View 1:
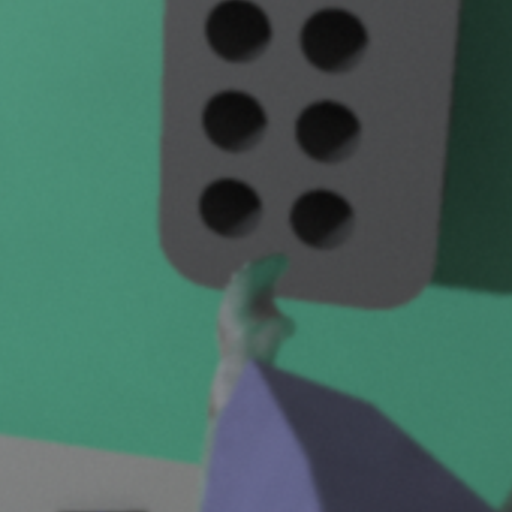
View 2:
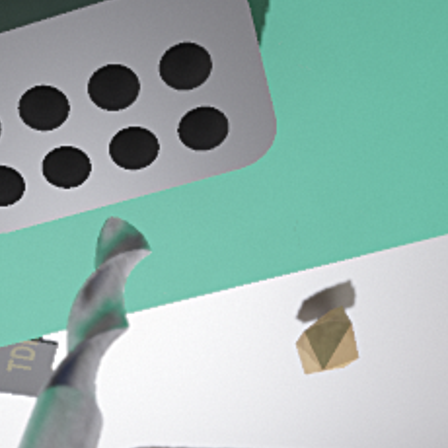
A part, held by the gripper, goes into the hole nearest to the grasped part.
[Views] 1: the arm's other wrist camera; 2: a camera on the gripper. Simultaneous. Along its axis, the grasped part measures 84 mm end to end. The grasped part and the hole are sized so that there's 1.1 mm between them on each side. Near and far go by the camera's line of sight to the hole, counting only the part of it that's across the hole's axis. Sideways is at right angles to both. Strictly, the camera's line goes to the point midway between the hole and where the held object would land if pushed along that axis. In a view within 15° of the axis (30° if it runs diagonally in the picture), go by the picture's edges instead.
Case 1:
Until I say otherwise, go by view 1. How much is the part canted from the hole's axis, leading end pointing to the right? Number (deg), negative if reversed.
-6.9
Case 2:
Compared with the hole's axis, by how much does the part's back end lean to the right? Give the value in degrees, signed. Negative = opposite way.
6.9
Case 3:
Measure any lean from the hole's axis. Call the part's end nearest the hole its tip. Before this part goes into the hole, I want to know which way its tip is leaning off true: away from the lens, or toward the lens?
Away from the lens
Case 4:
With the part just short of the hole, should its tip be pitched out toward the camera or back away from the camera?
Out toward the camera
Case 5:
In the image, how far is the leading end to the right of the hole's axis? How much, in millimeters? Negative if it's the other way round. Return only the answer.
-1.1
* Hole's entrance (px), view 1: (328, 132)
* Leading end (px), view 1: (258, 275)
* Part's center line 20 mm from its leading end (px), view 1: (257, 333)
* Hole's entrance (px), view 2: (113, 87)
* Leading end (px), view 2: (127, 234)
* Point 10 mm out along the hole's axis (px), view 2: (116, 110)
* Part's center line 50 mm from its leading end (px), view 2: (62, 433)
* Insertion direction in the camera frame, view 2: [0.00, -0.52, 0.85]
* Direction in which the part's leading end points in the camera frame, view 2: [0.22, -0.41, 0.89]
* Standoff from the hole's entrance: 51.6 mm
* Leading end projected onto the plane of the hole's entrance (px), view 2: (113, 92)
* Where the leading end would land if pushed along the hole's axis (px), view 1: (322, 128)
